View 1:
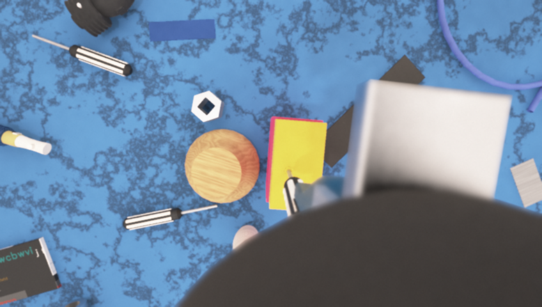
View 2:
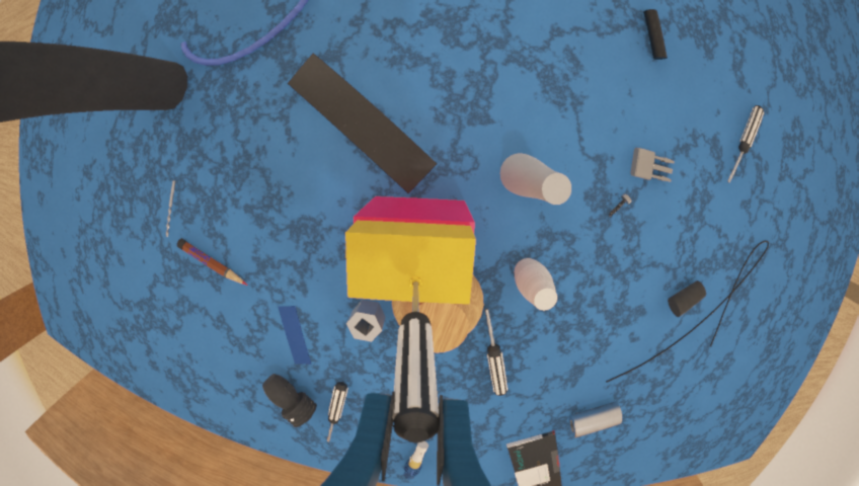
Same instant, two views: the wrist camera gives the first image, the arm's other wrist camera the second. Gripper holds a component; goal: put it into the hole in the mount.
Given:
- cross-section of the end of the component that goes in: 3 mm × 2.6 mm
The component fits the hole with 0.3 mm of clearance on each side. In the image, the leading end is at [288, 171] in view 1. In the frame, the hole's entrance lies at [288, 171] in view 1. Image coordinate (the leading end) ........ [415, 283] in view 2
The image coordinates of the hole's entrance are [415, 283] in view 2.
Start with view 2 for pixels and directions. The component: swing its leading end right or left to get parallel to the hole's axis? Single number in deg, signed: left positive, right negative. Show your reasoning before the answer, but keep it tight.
Leading end at [415, 283]
50 mm back along its center line: [415, 335]
If it were straight, that would be at [408, 334]
The difference has a component of 7.3 px right
At about 2.59 px/mm, that's 7.3 / 2.59 = 2.8 mm
Its back end leans asin(2.8 / 50) = 3° that way, so its leading end points left
Answer: -3
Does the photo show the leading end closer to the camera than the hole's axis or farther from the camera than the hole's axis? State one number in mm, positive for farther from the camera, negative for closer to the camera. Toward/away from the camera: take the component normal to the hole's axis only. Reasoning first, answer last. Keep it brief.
Leading end at [415, 283], hole at [415, 283]
Gap along the axis ≈ 0.2 mm
Pushed straight in, it lands at [415, 283]
Its miss has a component of 0.1 px farther from the camera
Scale that way ≈ 1.76 px/mm
Offset = 0.1 / 1.76 = 0.1 mm
Answer: 0.1
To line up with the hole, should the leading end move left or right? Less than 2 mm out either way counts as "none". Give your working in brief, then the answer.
Leading end at [415, 283], hole at [415, 283]
Gap along the axis ≈ 0.2 mm
Pushed straight in, it lands at [415, 283]
Its miss has a component of 0.1 px right
Scale that way ≈ 1.92 px/mm
Offset = 0.1 / 1.92 = 0.1 mm
Answer: none
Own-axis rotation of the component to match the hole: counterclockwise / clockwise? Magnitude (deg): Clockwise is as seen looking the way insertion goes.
Unclear from this view: probably between 14° clockwise and 31° counterclockwise. I'd look again from closer, or from another side.
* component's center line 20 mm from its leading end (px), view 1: [291, 178]
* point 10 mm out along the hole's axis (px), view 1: [289, 173]
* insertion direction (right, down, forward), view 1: [-0.02, -0.10, 0.99]
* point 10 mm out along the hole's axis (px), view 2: [414, 291]
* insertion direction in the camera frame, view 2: [0.02, -0.29, 0.96]
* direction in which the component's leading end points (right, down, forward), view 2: [-0.04, -0.29, 0.96]
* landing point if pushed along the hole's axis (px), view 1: [288, 171]
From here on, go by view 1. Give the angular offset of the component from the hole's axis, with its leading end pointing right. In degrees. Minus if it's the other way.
0
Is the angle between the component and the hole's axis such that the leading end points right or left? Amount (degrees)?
0°
